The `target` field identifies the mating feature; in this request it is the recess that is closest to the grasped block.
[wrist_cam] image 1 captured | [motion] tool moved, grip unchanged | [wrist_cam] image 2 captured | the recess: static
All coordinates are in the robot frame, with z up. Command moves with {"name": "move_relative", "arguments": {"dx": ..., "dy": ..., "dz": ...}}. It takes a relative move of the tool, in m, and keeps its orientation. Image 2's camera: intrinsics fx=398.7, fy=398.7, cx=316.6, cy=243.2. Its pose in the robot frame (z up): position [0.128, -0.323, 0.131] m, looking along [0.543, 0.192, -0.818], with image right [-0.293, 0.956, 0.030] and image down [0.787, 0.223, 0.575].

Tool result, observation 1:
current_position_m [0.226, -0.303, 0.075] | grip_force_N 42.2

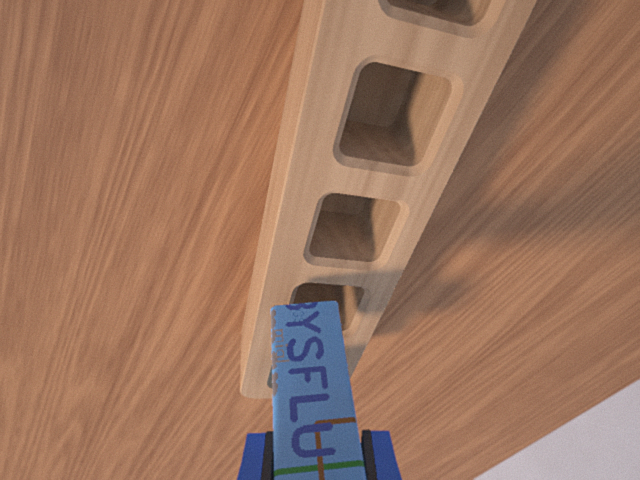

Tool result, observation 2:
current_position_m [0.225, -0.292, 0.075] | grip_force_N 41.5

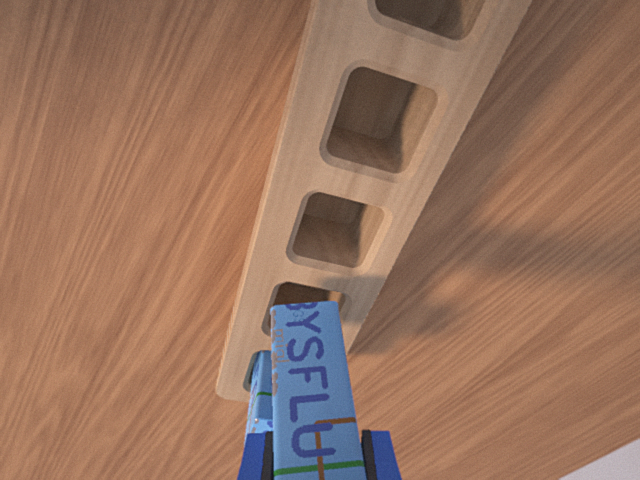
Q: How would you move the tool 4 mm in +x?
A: {"name": "move_relative", "arguments": {"dx": 0.004, "dy": 0.000, "dz": 0.000}}

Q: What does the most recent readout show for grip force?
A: 41.5 N
